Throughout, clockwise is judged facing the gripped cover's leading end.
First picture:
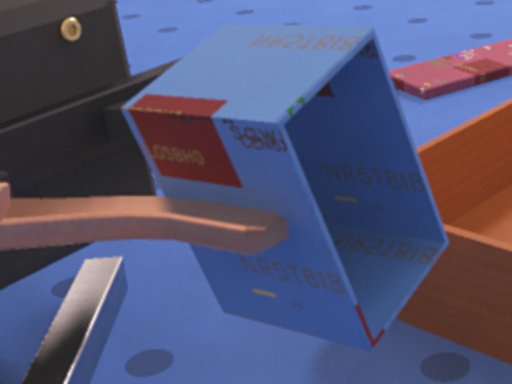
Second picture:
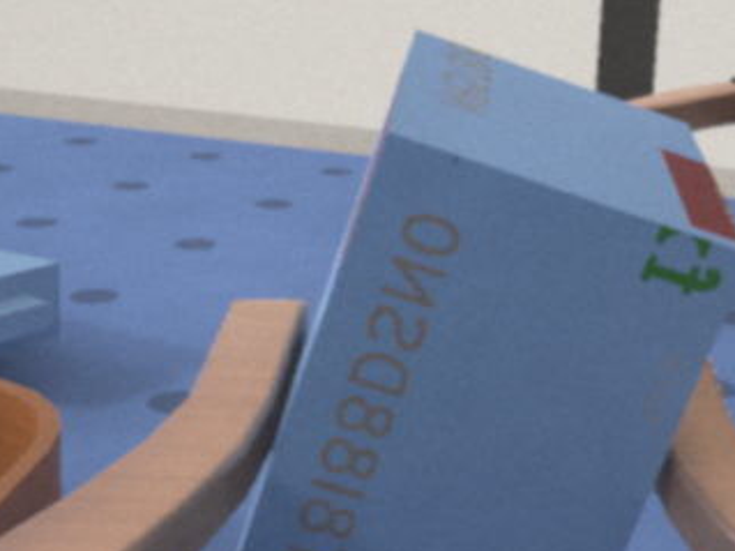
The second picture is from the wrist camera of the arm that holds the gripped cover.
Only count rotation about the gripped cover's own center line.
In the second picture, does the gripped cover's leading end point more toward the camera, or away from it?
Away
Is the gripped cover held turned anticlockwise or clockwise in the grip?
Anticlockwise
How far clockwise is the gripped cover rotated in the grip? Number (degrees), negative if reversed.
-16.5
